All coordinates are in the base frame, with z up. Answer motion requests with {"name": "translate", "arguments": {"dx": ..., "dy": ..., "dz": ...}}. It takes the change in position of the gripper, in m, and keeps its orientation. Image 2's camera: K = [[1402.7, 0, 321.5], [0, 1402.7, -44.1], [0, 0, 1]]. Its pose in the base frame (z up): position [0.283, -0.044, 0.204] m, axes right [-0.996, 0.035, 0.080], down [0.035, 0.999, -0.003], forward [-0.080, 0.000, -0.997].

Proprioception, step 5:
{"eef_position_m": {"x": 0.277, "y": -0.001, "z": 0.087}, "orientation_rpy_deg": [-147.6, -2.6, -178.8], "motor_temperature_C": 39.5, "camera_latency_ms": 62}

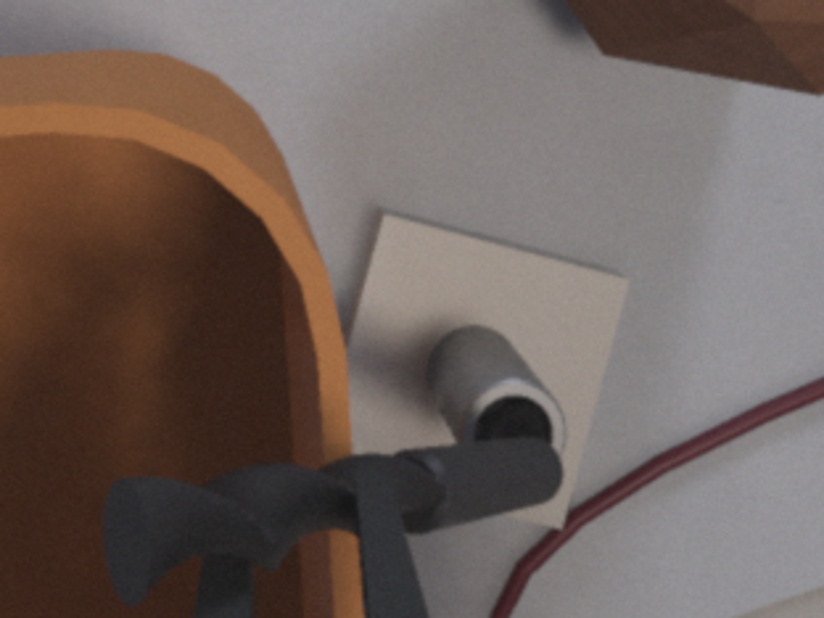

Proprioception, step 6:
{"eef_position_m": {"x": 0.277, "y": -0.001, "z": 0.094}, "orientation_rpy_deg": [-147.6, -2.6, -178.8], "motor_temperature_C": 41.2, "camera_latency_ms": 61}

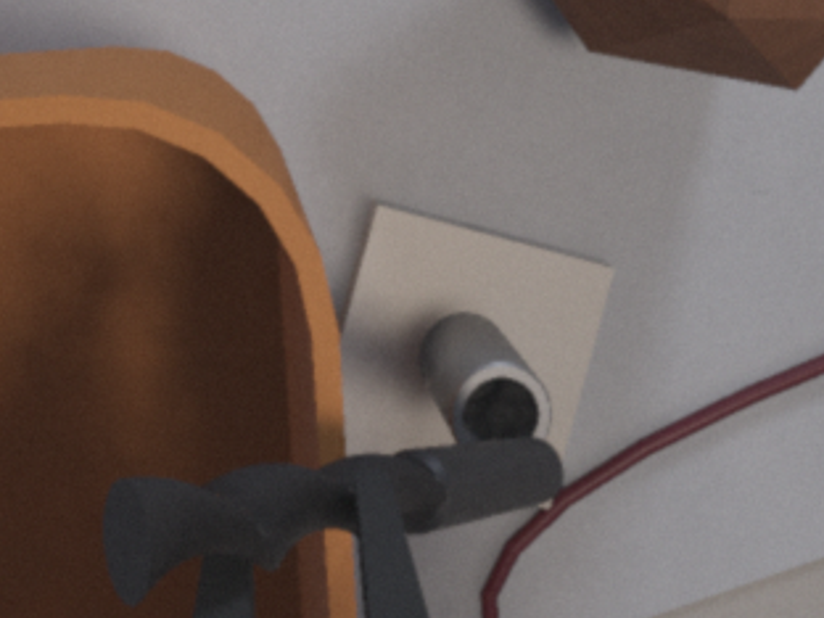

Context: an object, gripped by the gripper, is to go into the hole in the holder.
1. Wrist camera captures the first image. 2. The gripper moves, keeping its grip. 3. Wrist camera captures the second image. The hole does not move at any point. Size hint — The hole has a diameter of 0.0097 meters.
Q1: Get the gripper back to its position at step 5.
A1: {"name": "translate", "arguments": {"dx": 0.000, "dy": 0.000, "dz": -0.007}}

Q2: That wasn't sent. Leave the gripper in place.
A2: {"name": "translate", "arguments": {"dx": 0.000, "dy": 0.000, "dz": 0.000}}

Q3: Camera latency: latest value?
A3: 61 ms
